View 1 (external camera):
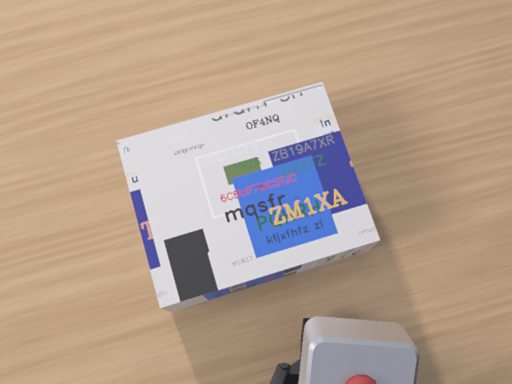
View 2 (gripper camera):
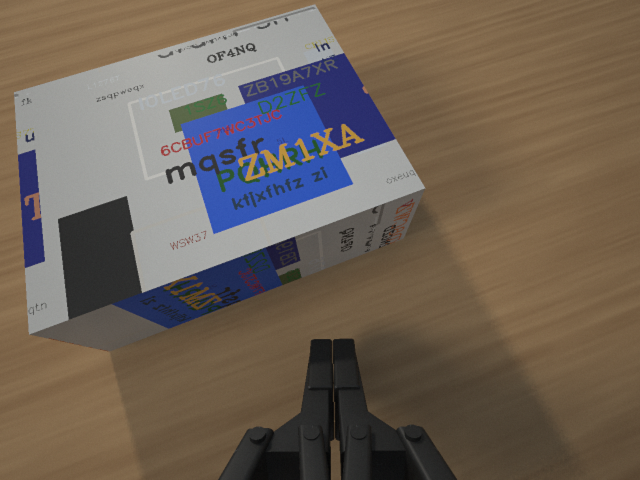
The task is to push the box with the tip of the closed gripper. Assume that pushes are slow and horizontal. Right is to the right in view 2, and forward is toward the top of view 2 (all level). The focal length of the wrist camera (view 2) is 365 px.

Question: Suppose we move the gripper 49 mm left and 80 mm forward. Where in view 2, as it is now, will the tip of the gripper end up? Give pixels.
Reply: (233, 195)

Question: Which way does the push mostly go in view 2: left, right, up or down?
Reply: up

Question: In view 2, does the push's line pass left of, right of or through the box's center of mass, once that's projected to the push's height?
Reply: Through it

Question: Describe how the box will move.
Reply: It slides along with almost no turn.

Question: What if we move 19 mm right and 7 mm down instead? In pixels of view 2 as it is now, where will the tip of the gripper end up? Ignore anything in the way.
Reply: (377, 364)
